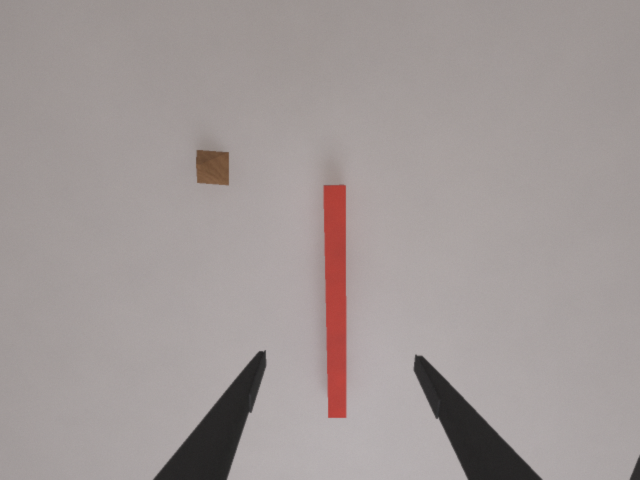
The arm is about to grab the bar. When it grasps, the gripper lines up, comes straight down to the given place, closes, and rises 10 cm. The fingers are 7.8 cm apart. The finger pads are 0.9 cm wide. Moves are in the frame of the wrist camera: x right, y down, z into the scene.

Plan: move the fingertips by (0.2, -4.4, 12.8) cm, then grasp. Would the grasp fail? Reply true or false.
false

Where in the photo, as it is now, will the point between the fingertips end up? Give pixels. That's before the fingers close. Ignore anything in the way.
(332, 259)
